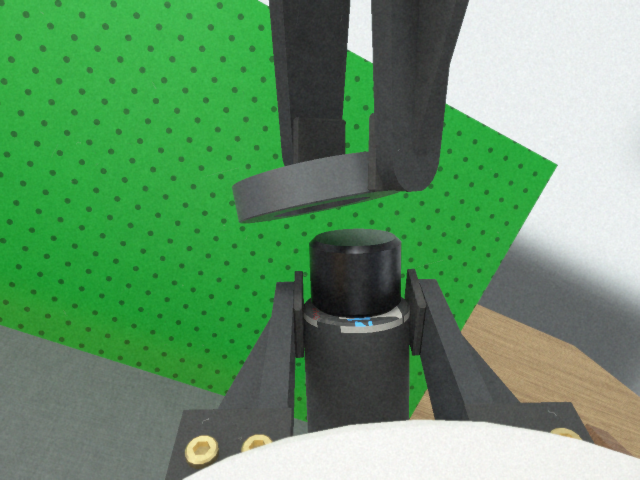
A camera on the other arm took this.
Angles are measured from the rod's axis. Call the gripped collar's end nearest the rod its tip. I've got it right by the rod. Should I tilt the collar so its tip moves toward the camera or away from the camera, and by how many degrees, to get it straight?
Tip away from the camera, 12°
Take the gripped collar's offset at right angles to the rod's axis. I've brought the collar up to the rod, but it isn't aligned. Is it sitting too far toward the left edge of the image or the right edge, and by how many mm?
The left edge, 7 mm
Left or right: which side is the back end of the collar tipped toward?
Left
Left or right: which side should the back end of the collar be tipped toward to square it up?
Right
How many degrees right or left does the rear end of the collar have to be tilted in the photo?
10° right.
